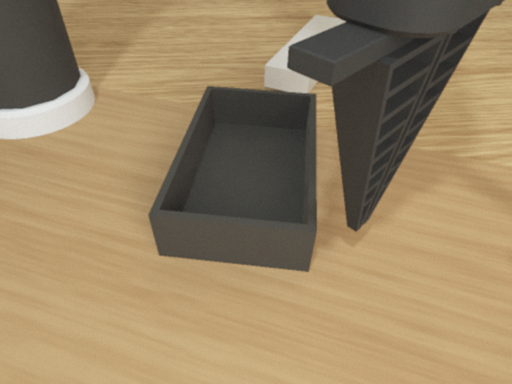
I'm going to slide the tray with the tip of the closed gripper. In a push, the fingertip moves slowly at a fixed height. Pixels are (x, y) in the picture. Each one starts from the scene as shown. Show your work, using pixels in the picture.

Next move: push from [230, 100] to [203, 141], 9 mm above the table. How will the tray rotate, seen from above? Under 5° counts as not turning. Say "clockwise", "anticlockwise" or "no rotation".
Center of mass: [249, 168]
Looking along the push, its line passes 38 mm right of the center of mass.
Pushing on the right turns it counterclockwise.
Answer: anticlockwise

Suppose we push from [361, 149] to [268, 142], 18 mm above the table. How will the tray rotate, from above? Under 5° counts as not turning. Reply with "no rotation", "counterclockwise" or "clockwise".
Center of mass: [249, 168]
Looking along the push, its line passes 19 mm right of the center of mass.
Pushing on the right turns it counterclockwise.
Answer: counterclockwise
